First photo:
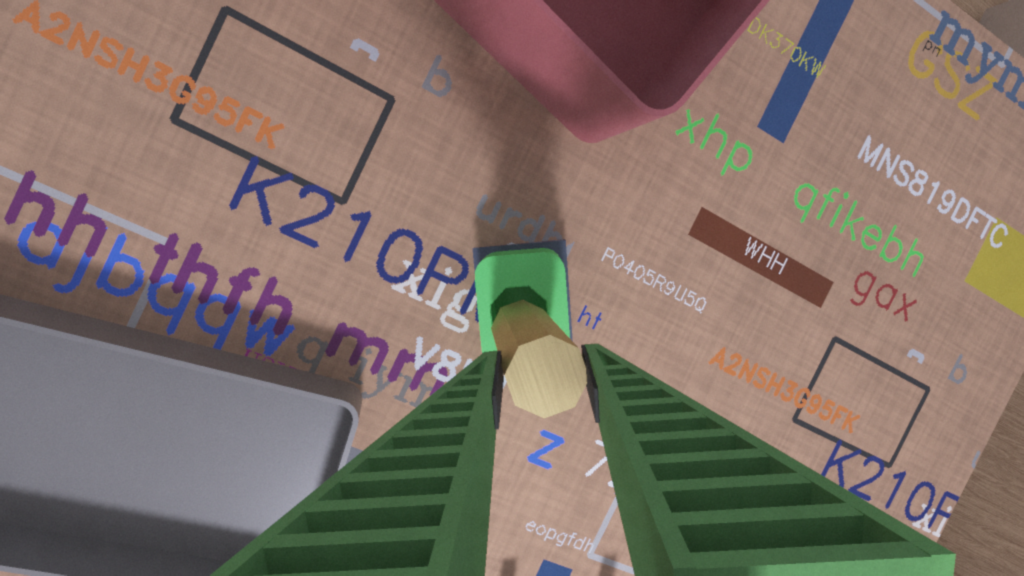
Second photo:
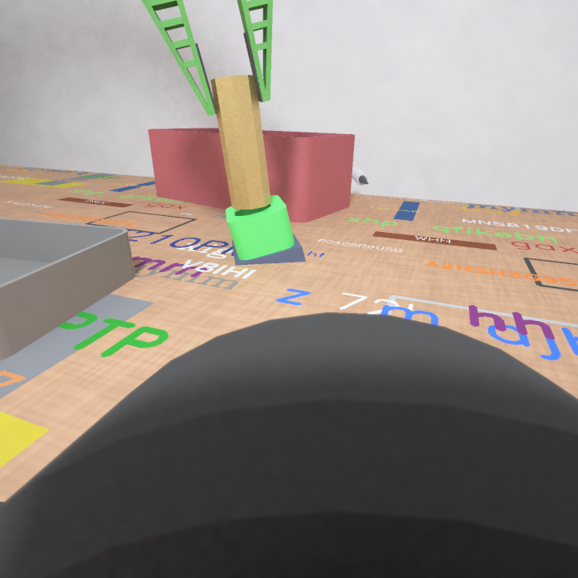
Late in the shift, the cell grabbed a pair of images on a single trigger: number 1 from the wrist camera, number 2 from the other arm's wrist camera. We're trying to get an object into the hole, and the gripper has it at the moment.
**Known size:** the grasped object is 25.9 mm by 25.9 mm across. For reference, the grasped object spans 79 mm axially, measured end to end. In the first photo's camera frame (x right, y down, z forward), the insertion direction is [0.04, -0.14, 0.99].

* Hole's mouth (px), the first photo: [519, 314]
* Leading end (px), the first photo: [520, 329]
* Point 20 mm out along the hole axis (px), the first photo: [518, 323]
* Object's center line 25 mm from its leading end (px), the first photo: [527, 340]
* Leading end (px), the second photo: [251, 205]
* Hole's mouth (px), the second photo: [252, 209]
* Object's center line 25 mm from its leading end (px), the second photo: [246, 168]
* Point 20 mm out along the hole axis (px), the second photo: [244, 181]
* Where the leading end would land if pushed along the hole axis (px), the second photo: [253, 210]
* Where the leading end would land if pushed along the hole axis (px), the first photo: [520, 327]

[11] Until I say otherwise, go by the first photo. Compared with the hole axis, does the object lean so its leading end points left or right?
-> Left

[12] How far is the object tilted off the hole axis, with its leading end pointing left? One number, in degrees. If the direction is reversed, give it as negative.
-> 7.2

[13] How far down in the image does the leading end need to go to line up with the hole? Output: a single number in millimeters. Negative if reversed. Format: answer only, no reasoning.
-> -6

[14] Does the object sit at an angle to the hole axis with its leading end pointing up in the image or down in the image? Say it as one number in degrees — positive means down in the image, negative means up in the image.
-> 1.0

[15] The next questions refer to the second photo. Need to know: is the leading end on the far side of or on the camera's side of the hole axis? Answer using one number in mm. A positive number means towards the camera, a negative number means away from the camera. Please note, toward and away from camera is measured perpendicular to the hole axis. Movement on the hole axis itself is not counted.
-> 6

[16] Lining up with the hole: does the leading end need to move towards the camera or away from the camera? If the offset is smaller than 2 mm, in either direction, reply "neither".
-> Away
